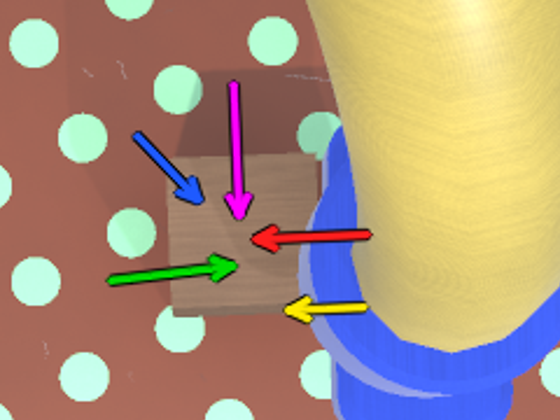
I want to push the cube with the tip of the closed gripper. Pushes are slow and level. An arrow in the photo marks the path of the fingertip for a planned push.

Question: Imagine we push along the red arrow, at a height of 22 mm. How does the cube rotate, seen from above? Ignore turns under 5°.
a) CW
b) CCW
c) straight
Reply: c

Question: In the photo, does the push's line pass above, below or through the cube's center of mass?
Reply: Through it

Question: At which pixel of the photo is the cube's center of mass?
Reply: (241, 238)

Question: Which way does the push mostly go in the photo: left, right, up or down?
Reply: left

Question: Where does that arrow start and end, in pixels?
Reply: From (367, 234) to (256, 239)
